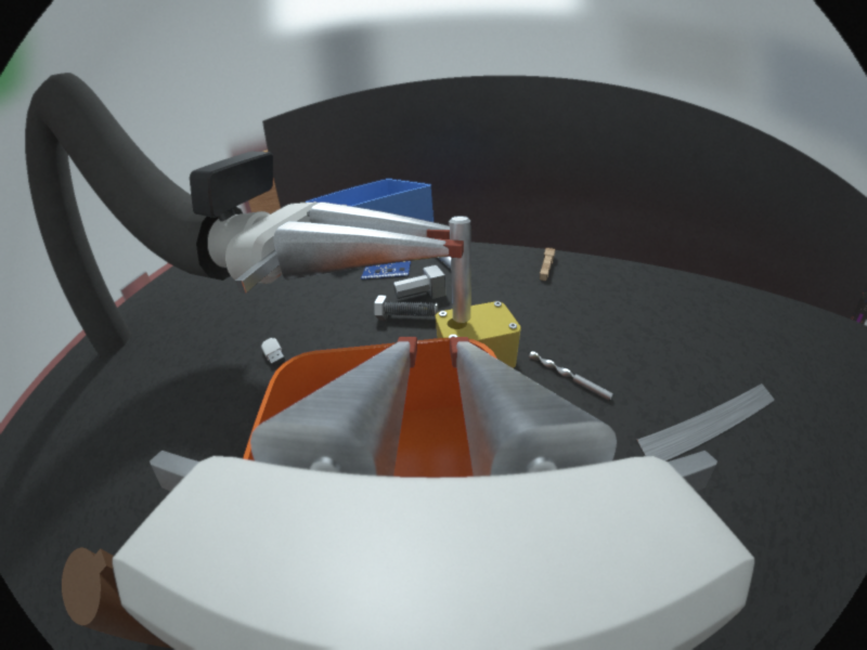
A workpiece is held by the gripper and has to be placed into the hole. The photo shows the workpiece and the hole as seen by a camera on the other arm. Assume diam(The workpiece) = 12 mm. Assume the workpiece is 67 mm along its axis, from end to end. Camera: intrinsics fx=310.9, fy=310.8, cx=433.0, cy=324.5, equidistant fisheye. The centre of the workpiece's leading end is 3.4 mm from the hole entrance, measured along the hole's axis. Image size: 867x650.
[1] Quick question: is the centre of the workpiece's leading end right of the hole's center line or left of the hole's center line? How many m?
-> right, 0.0031 m
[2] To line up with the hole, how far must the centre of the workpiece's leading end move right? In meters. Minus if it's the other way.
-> -0.0031
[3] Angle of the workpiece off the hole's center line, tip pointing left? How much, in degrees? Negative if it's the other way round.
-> 1
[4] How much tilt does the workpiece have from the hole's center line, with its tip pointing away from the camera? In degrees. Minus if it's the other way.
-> -4
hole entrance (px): (457, 323)
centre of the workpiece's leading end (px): (461, 319)
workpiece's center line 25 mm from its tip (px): (461, 284)
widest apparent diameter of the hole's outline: 20 px
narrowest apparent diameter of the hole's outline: 12 px
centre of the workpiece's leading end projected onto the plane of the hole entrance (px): (461, 323)
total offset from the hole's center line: 0.0031 m
